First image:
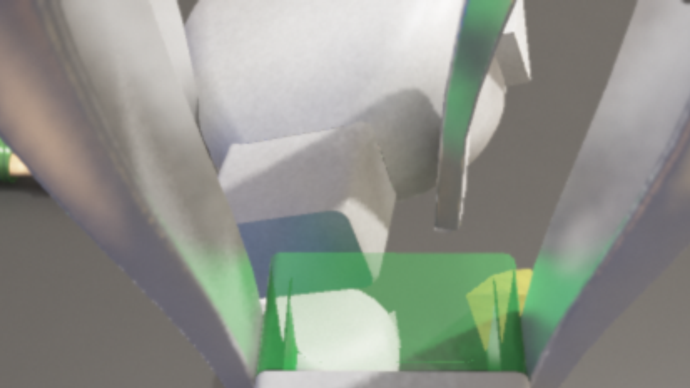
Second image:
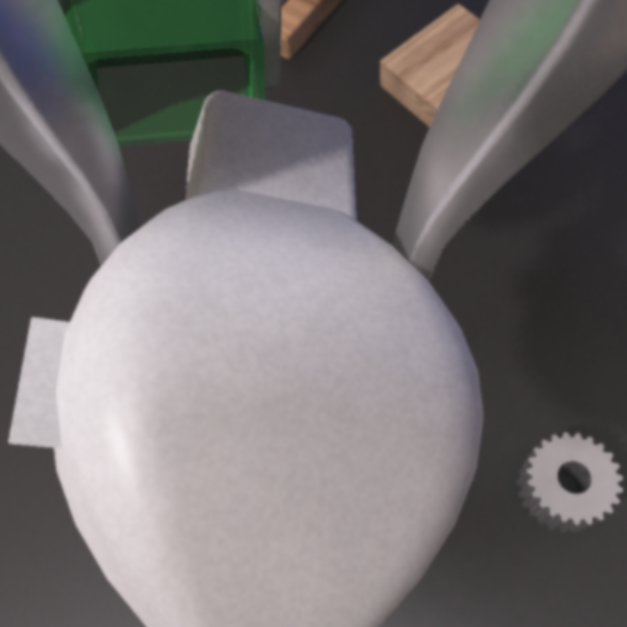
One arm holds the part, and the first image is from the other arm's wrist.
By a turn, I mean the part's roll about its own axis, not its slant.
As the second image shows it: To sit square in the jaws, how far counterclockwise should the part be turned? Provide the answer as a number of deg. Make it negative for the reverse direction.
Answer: 16.6

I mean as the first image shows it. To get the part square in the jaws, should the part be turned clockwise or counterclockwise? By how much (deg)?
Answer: 16.6° clockwise
